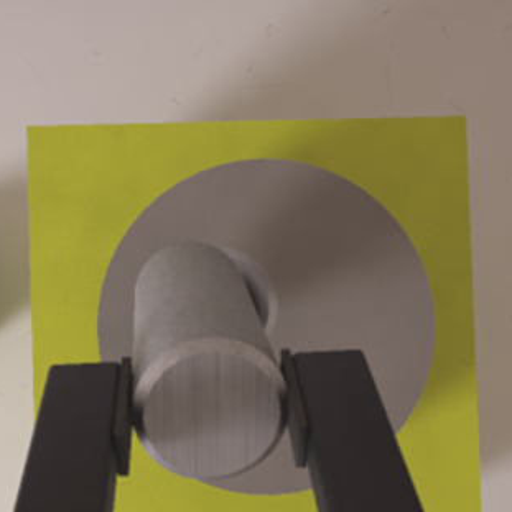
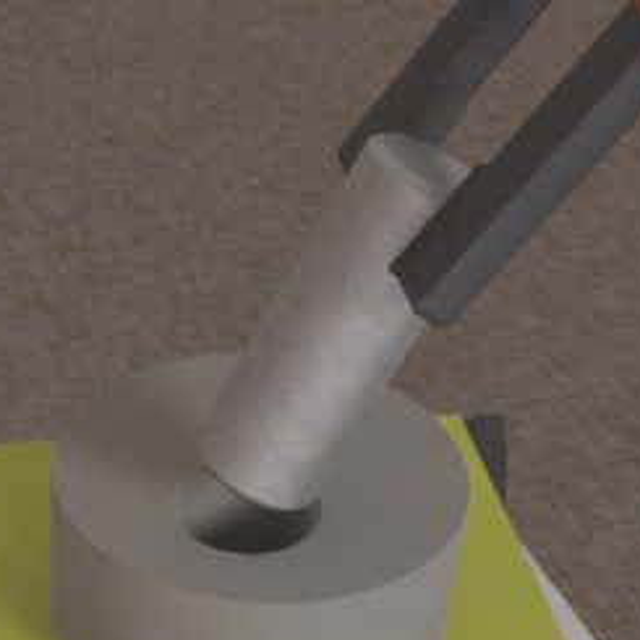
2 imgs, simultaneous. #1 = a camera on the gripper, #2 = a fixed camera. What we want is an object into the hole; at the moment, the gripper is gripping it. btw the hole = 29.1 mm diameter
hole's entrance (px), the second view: (245, 506)
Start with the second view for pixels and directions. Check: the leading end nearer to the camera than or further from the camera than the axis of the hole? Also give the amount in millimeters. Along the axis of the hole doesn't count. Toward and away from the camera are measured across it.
nearer, 7.7 mm
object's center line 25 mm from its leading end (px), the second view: (308, 376)
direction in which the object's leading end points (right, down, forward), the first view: [-0.07, -0.40, 0.91]
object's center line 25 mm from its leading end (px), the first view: (195, 325)
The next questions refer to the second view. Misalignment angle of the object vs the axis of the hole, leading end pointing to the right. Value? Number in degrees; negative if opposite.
-24
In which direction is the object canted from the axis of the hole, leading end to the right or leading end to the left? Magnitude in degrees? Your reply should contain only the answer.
left, 24°
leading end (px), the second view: (249, 473)
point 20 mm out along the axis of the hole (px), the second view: (252, 430)
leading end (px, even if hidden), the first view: (189, 293)
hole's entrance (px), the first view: (217, 306)
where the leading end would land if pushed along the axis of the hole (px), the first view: (189, 301)
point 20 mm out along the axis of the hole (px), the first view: (220, 295)
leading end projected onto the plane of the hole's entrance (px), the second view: (244, 528)
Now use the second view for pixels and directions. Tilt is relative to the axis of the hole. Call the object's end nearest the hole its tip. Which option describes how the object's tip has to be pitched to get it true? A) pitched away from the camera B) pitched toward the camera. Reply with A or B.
A
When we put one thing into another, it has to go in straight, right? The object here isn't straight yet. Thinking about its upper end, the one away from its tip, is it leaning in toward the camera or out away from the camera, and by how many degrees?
Out away from the camera, 9 degrees.
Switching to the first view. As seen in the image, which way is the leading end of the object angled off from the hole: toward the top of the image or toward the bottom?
top
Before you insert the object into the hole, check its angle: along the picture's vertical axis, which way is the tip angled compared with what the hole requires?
Up
